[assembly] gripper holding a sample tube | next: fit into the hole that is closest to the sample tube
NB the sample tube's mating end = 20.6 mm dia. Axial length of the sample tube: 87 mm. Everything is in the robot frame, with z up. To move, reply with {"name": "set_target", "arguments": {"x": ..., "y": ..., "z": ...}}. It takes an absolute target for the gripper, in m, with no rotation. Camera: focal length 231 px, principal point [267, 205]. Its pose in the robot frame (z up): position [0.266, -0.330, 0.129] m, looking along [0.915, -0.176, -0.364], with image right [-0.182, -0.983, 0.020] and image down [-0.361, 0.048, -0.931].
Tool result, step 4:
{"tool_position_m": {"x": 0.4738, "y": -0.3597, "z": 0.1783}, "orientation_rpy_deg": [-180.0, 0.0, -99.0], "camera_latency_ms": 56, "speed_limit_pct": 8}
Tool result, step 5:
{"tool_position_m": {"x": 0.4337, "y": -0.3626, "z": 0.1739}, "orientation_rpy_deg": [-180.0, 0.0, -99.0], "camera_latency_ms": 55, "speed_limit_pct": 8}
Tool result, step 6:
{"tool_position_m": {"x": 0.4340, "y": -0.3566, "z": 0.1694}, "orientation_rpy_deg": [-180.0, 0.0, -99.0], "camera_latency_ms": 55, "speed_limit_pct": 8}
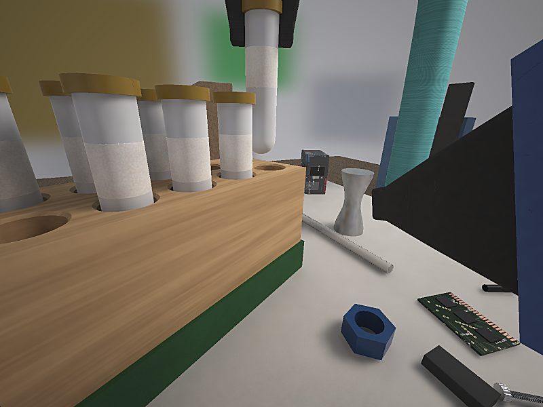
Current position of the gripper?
{"x": 0.4340, "y": -0.3566, "z": 0.1694}
